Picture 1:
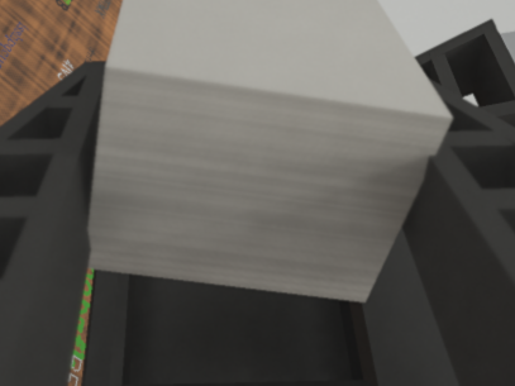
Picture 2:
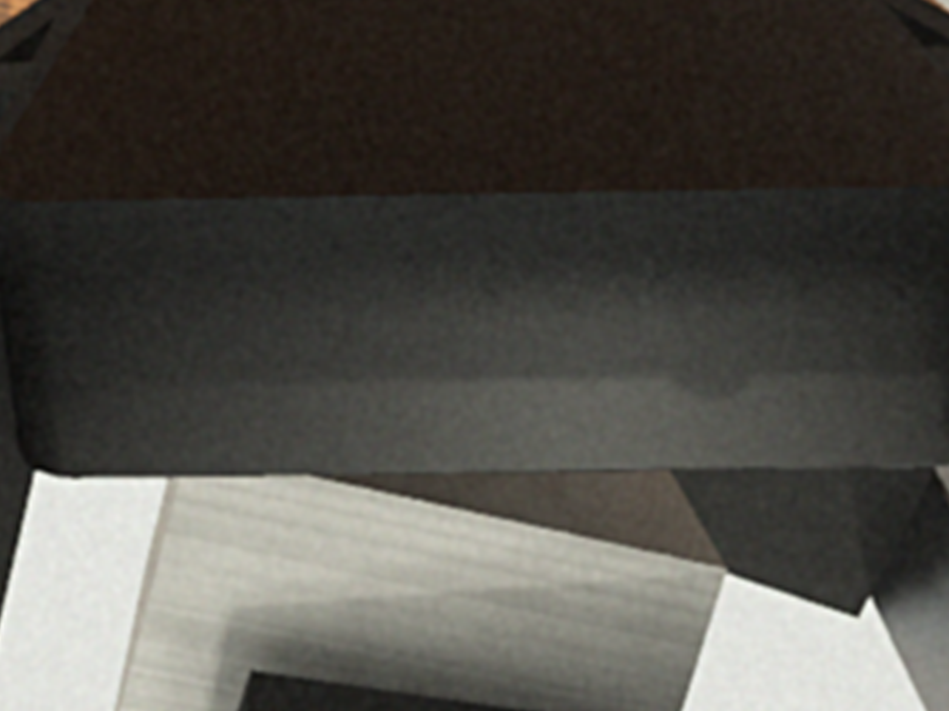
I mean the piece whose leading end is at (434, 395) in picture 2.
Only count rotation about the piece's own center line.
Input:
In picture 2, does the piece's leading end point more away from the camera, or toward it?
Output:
toward
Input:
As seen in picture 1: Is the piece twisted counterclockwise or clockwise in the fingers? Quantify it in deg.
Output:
0°
